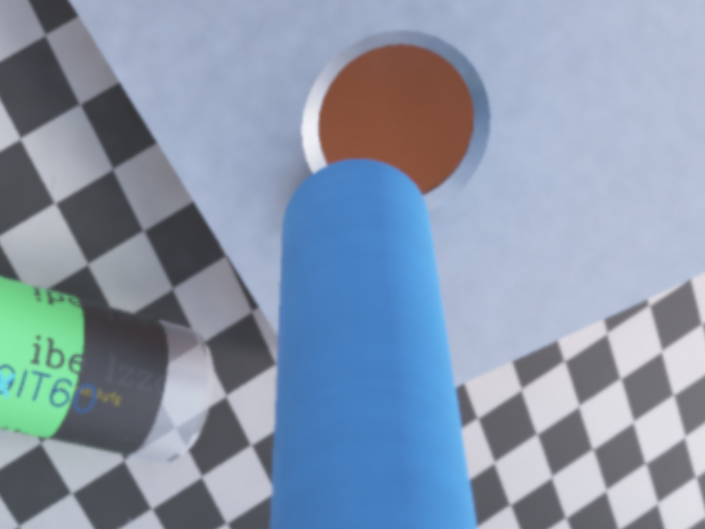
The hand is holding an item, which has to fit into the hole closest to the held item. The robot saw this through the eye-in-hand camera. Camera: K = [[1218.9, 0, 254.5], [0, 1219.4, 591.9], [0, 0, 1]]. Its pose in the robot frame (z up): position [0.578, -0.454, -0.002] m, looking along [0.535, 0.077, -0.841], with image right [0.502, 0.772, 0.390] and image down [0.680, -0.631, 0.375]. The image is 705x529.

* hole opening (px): [395, 129]
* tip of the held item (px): [355, 230]
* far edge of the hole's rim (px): [401, 205]
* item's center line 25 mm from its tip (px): [360, 324]
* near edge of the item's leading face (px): [348, 159]
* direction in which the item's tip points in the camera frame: [0.03, -0.68, 0.73]
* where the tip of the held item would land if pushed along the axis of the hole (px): [355, 218]
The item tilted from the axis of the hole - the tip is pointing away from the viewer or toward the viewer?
toward
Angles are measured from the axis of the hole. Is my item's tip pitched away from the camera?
No.
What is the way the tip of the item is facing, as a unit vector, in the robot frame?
[-0.05, 0.51, -0.86]
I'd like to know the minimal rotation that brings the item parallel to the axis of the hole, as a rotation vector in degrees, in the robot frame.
[-1, -3, -2]
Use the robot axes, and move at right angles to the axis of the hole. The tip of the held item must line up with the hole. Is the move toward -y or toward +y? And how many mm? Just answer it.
9 mm +y
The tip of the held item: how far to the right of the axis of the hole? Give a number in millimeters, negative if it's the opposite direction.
-7
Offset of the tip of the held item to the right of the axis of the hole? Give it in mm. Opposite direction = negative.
-7
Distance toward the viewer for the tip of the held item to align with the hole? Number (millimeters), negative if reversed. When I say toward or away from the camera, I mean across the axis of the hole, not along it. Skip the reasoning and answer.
12
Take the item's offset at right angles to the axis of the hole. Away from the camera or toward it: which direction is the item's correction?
Toward the camera.
